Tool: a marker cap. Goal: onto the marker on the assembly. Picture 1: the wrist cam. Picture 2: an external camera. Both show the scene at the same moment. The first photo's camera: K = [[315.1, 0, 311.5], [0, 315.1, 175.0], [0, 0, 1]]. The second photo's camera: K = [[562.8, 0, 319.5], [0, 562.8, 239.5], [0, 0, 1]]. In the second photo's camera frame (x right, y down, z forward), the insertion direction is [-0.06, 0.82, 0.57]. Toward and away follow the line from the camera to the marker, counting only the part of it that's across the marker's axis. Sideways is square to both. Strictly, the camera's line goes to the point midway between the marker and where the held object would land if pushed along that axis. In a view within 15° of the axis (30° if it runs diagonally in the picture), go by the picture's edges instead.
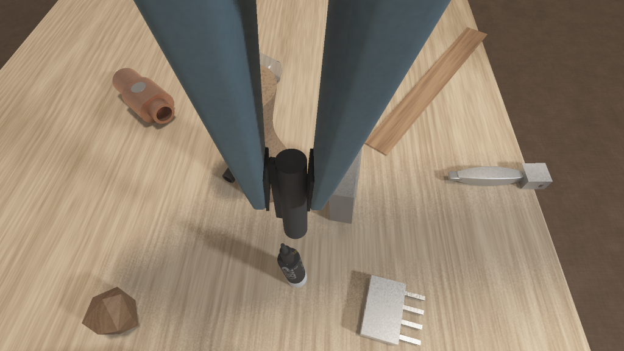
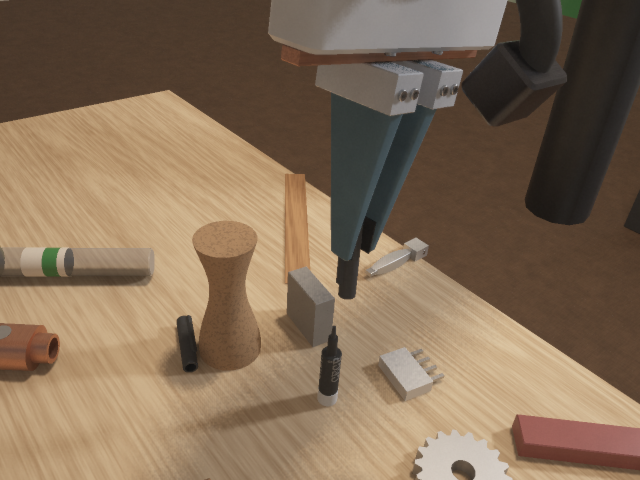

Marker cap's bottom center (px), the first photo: (295, 228)
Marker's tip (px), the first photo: (282, 245)
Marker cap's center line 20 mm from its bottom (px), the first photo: (293, 203)
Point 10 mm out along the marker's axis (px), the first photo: (279, 237)
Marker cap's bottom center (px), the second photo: (346, 295)
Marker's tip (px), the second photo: (334, 326)
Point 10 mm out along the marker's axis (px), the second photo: (335, 313)
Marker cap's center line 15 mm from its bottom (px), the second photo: (349, 272)
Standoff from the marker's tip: 19 mm
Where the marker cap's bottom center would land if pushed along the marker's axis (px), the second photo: (344, 319)
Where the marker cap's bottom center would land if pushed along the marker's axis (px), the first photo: (300, 243)
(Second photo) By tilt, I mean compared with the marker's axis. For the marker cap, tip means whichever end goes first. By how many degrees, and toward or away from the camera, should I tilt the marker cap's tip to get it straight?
6.7 degrees, away from the camera.
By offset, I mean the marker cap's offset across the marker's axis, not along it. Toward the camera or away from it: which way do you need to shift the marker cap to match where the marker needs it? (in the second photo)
Toward
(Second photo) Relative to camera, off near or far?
Far
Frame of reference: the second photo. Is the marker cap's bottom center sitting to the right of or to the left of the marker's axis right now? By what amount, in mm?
Right, 5 mm
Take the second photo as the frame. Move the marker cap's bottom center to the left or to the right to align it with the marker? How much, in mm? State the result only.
Left, 5 mm
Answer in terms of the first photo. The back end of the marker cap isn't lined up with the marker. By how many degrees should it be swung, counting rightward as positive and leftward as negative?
-6.1°
